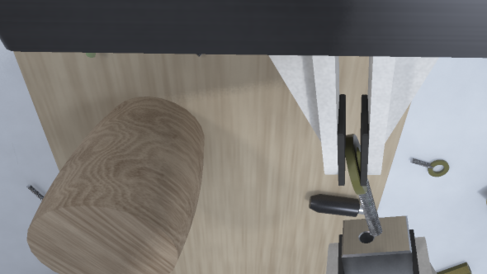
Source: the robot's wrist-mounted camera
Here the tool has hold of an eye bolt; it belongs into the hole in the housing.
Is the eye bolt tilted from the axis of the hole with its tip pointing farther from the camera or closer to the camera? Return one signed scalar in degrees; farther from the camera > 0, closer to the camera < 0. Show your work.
Tip at (376, 232)
30 mm back along its center line: (351, 146)
If it were straight, that would be at (367, 152)
The difference has a component of 9.4 px farther from the camera
At about 2.2 px/mm, that's 9.4 / 2.2 = 4.3 mm
Its tail end leans asin(4.3 / 30) = 8° that way, so its tip points closer to the camera
Answer: -8
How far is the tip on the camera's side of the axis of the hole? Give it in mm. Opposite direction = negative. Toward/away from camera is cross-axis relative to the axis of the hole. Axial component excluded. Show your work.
Tip at (376, 232), hole at (366, 237)
Gap along the axis ≈ 5.6 mm
Pushed straight in, it lands at (377, 244)
Its miss has a component of 8.8 px closer to the camera
Scale that way ≈ 2.44 px/mm
Offset = 8.8 / 2.44 = 3.6 mm
Answer: 3.6
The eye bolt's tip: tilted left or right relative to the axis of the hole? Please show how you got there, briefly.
Tip at (376, 232)
30 mm back along its center line: (351, 146)
If it were straight, that would be at (367, 152)
The difference has a component of 14.8 px left
At about 3.78 px/mm, that's 14.8 / 3.78 = 3.9 mm
Its tail end leans asin(3.9 / 30) = 7° that way, so its tip points right
Answer: right
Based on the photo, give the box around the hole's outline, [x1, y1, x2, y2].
[359, 231, 373, 242]
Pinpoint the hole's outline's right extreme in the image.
(373, 236)
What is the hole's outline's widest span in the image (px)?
14
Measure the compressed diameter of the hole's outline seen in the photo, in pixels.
11
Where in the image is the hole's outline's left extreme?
(359, 238)
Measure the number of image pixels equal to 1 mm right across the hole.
3.2
